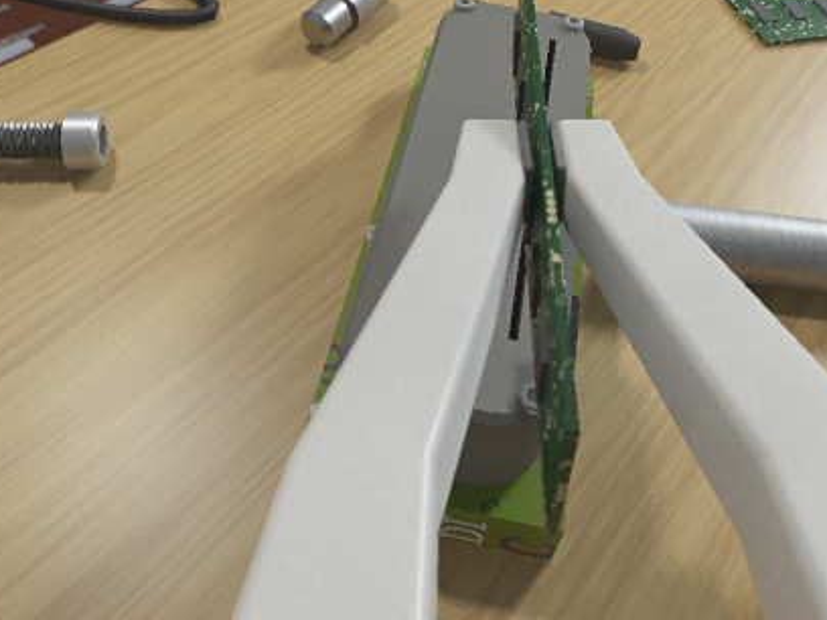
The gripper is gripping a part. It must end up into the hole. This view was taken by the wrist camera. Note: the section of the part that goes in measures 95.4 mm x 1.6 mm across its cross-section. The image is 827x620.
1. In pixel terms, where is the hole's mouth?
(536, 162)
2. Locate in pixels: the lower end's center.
(530, 255)
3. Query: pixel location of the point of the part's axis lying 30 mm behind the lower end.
(542, 138)
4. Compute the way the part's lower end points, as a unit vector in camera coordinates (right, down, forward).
[0.00, 0.70, 0.71]
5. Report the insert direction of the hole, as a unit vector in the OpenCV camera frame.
[-0.10, 0.73, 0.68]
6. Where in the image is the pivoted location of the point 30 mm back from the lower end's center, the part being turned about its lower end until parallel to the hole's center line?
(561, 133)
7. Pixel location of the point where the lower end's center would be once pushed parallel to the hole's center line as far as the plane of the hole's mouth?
(516, 308)
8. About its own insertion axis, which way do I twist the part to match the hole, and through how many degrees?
Clockwise, through 9 degrees.
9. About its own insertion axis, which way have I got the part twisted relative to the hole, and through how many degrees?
Counterclockwise, through 9 degrees.
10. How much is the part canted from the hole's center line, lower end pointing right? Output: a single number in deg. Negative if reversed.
5
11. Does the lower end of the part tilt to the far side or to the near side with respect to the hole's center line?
Far side
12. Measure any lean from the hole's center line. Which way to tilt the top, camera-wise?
Away from the camera.
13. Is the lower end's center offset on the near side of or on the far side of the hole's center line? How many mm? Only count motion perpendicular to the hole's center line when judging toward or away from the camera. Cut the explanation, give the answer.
Near side, 40.6 mm
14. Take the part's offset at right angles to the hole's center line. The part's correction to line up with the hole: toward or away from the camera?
Away
